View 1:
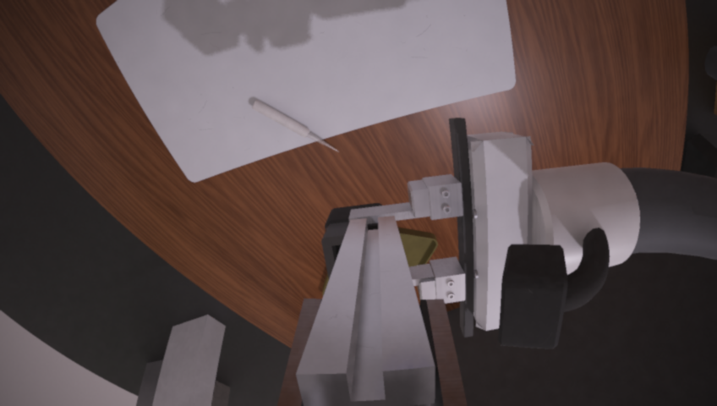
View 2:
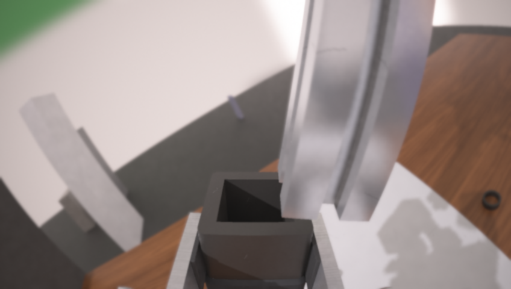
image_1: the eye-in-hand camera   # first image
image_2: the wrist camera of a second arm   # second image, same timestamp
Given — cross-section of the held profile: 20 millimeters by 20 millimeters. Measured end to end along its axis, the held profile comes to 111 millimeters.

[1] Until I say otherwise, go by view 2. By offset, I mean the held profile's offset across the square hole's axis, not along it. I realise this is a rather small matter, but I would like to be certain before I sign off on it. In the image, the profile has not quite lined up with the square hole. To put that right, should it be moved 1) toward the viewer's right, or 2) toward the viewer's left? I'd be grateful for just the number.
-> 2

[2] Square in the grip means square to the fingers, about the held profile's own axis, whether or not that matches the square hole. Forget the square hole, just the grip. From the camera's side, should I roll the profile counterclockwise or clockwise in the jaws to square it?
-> clockwise

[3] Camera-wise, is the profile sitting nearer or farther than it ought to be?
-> nearer

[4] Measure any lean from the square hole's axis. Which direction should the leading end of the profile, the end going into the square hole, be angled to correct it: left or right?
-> right

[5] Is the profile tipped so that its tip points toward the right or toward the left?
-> Its tip points toward the left.

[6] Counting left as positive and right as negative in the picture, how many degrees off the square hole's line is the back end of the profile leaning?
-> -7°
